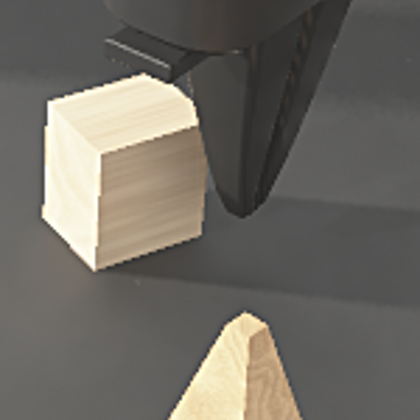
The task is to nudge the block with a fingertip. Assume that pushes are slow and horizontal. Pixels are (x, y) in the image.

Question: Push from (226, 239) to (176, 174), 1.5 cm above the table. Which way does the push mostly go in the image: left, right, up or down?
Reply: up

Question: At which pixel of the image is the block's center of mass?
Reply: (125, 169)

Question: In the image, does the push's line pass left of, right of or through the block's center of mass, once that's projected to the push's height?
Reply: Right of it

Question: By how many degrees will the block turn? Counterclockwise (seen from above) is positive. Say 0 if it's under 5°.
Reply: 35
